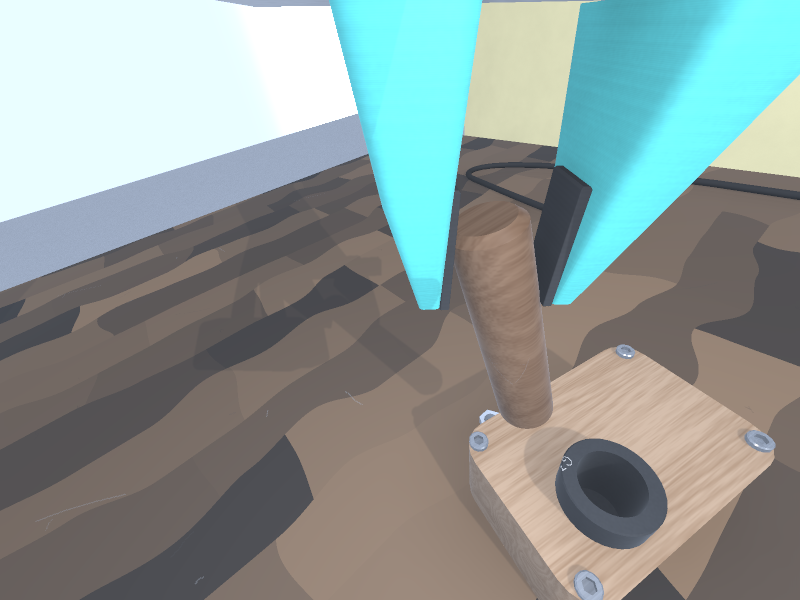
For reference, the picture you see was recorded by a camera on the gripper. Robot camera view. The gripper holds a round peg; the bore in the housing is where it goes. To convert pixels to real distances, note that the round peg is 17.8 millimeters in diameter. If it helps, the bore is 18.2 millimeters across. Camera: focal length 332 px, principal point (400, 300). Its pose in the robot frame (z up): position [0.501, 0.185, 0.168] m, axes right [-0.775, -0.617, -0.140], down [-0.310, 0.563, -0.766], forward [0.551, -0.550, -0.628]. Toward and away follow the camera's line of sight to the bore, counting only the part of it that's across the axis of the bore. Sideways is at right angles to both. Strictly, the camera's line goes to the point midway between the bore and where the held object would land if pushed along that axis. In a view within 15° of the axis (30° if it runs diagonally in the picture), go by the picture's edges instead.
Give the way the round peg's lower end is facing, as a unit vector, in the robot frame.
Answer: [-0.16, -0.13, -0.98]
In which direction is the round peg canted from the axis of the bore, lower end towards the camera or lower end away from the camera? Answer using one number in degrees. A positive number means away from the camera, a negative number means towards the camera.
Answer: 7
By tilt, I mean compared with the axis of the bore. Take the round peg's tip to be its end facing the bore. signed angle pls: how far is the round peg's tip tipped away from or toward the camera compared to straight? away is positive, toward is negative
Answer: +7°
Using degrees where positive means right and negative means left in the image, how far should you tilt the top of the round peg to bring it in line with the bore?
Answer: 10°
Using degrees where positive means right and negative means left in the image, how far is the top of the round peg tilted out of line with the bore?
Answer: -10°
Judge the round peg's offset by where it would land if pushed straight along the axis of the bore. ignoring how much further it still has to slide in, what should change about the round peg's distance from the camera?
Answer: make it closer
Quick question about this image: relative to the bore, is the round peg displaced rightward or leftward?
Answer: It's displaced leftward.
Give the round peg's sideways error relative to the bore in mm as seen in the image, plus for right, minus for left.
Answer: -28.5 mm
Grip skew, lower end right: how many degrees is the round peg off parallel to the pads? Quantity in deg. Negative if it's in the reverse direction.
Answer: 19
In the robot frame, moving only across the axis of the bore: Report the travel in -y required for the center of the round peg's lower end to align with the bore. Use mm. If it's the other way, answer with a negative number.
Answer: -7.8
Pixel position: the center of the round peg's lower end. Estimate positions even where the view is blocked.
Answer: (525, 407)
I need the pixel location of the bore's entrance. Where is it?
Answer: (611, 481)
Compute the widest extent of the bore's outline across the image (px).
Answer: 82 px
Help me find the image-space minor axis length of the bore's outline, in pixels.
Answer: 54 px
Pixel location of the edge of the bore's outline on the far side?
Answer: (617, 455)
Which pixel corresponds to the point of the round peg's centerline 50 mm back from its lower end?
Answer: (502, 303)
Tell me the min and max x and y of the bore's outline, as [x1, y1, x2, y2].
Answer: [576, 451, 649, 517]
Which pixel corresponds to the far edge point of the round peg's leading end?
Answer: (532, 391)
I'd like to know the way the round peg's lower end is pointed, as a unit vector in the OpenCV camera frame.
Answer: [0.34, 0.73, 0.60]
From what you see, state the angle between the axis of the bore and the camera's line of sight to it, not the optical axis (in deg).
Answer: 30°
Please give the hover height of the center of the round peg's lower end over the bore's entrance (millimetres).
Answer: 3.1 mm
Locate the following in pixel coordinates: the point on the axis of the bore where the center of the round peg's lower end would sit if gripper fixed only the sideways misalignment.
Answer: (614, 477)
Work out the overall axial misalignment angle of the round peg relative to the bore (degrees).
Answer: 12°
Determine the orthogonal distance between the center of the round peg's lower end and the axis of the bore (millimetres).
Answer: 30.0 mm
